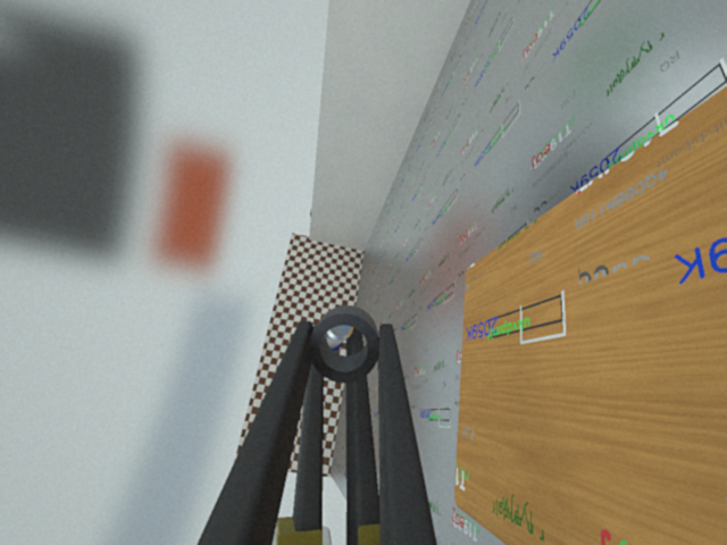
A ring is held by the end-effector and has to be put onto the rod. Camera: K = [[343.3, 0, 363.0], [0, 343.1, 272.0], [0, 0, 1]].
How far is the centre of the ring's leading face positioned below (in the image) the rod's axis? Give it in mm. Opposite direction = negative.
7.8
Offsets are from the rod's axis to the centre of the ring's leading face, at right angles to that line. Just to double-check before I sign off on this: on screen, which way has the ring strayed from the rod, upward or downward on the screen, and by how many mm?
Downward, 7.8 mm
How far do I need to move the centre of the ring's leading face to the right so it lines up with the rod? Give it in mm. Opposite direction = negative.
-0.2
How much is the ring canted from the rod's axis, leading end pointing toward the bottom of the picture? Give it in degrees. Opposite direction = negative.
-24
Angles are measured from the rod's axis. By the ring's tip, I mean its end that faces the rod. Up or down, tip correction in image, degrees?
Down 24°
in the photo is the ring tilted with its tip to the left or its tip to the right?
right
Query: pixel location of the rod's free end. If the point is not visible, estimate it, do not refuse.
[340, 325]
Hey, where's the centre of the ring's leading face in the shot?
[347, 335]
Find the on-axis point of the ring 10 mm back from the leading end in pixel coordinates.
[345, 341]
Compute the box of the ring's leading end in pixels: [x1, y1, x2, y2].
[316, 305, 377, 365]
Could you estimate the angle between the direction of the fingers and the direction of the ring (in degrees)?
24
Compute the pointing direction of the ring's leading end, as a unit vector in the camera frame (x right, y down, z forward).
[0.01, -0.08, 1.00]
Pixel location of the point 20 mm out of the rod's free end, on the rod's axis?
[347, 317]
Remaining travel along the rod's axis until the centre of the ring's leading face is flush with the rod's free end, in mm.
Hard to tell from nearly end-on: about 4 to 23 mm. A side view would help.
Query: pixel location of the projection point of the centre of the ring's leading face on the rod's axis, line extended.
[346, 318]
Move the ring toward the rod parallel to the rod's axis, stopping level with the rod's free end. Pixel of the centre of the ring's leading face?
[340, 341]
